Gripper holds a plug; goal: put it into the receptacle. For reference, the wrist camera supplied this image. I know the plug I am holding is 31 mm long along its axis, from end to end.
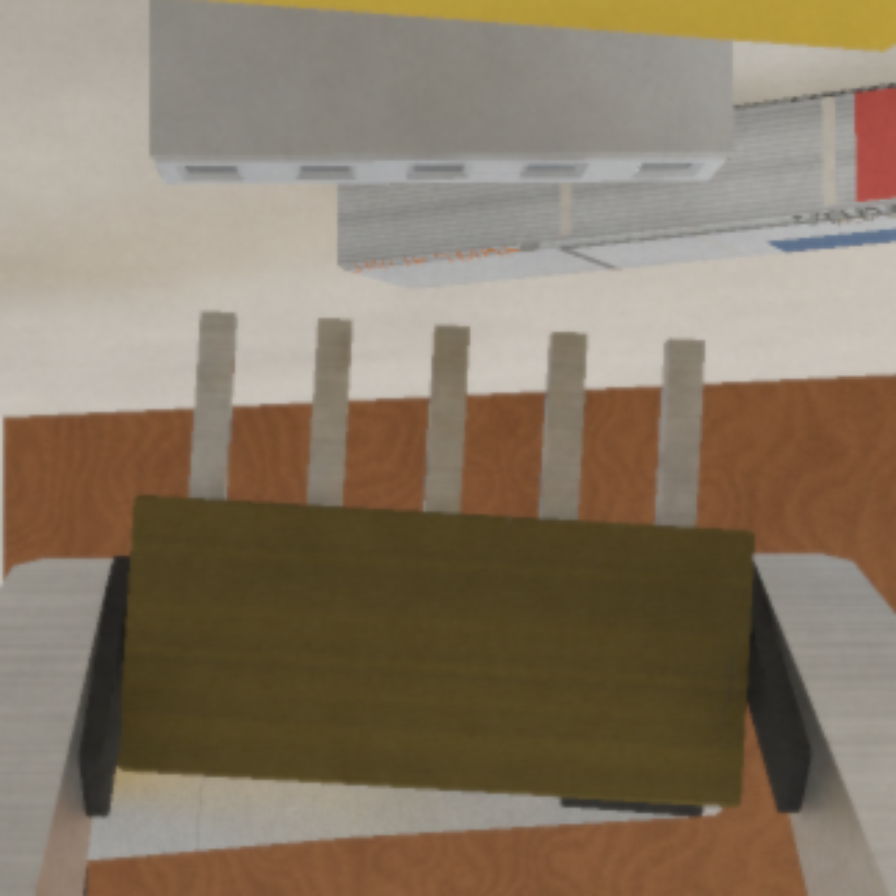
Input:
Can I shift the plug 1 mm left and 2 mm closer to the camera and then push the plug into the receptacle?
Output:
No. That move goes the wrong way. Swing the plug's back end 4° right, pivoting on its leading end. Move the plug 1 mm left and 2 mm farther from the camera. Then slide it straight in.
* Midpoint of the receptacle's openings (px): (439, 172)
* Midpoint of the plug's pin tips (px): (451, 327)
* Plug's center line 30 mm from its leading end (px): (426, 765)
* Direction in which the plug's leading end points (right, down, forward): [0.06, -1.00, 0.03]
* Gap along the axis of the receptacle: 11 mm
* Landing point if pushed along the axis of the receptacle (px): (450, 164)
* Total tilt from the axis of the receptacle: 4°
